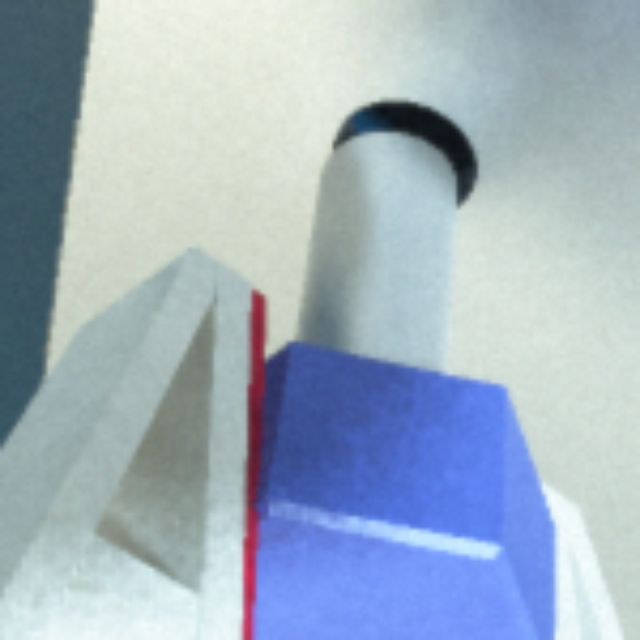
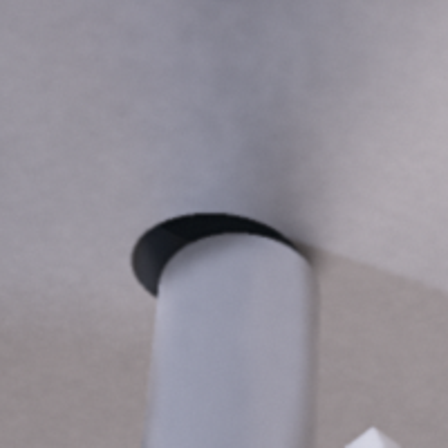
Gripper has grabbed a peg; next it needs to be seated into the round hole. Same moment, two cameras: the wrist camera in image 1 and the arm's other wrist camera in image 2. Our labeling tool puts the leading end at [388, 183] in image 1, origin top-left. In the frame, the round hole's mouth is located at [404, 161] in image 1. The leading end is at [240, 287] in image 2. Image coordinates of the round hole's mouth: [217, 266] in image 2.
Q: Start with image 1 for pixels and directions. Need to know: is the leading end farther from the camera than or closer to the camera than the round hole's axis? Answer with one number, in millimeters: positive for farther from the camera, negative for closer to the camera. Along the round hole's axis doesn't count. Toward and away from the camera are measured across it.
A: 1
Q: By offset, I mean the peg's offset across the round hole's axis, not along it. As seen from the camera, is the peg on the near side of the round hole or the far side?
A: far
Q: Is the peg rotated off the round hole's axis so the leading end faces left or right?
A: left
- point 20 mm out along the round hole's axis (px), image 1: [323, 373]
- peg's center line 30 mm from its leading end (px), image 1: [349, 545]
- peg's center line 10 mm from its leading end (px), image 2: [230, 433]
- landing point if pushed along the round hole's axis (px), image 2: [241, 275]
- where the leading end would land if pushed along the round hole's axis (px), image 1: [391, 175]
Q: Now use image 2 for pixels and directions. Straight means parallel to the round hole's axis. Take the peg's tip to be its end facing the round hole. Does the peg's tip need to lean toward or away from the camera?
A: It needs to lean toward the camera.
